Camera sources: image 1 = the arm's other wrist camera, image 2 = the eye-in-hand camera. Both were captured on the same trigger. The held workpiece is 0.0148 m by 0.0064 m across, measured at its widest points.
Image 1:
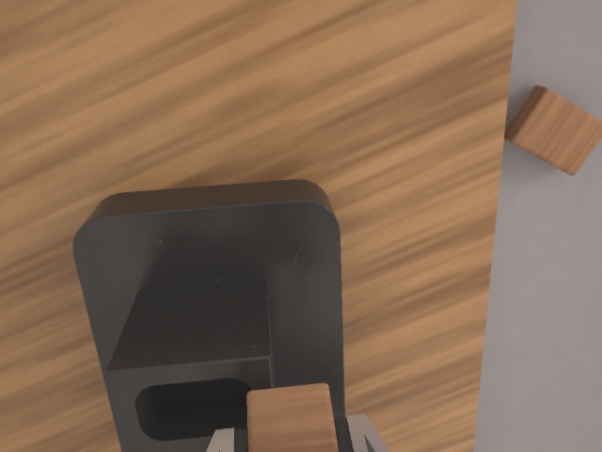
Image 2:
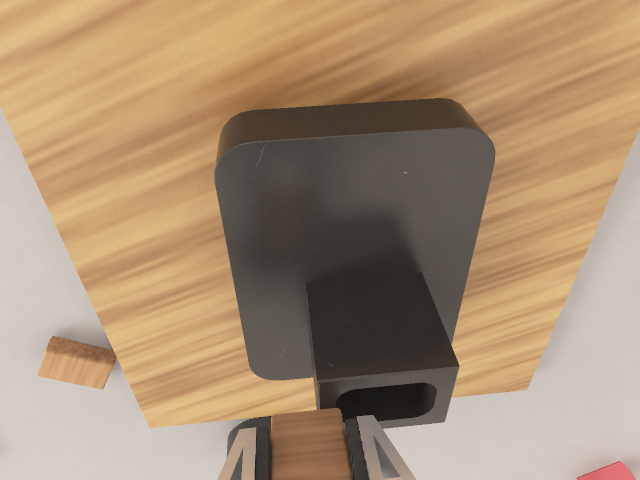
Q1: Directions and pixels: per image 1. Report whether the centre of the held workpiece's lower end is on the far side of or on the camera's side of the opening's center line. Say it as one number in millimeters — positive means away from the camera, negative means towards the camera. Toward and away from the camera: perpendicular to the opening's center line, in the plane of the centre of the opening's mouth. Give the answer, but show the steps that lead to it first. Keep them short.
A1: Image 1: leading end at (288, 395), opening at (196, 410)
Image 2: leading end at (306, 422), opening at (386, 404)
Let g be the gap along the axis, d the offset away from image 1's camera, and s the offset to the right in image 1
s ≈ 16.8 mm
In image 1 it looks -3.9 mm out along the axis: 0.67 g + 0.74 d - 0.09 s = -3.9
In image 2 it looks 0.3 mm out along the axis: 0.85 g - 0.5 d - 0.16 s = 0.3
Solving: g = 1.1 mm, d = -4.2 mm
So: -4.2

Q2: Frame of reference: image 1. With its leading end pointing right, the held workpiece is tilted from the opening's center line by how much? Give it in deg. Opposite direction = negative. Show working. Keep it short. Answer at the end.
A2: Leading end at (288, 395)
10 mm back along its center line: (293, 448)
If it were straight, that would be at (292, 436)
The difference has a component of 2.2 px right
At about 5.93 px/mm, that's 2.2 / 5.93 = 0.4 mm
Its back end leans asin(0.4 / 10) = 2° that way, so its leading end points left
So: -2

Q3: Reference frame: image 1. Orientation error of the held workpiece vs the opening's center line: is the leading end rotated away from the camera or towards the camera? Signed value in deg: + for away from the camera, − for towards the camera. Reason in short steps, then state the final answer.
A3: Leading end at (288, 395)
10 mm back along its center line: (293, 448)
If it were straight, that would be at (292, 436)
The difference has a component of 14.1 px away from the camera
At about 4.59 px/mm, that's 14.1 / 4.59 = 3.1 mm
Its back end leans asin(3.1 / 10) = 18° that way, so its leading end points towards the camera
So: -18
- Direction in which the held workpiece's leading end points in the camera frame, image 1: [-0.10, -0.65, 0.75]
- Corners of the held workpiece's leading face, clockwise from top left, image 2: (270, 413), (340, 406), (341, 430), (273, 437)
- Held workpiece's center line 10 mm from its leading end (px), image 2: (309, 458)
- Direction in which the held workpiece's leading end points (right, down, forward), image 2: [-0.08, -0.35, 0.93]
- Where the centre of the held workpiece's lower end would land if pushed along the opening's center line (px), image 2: (306, 417)
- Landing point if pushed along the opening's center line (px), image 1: (287, 391)
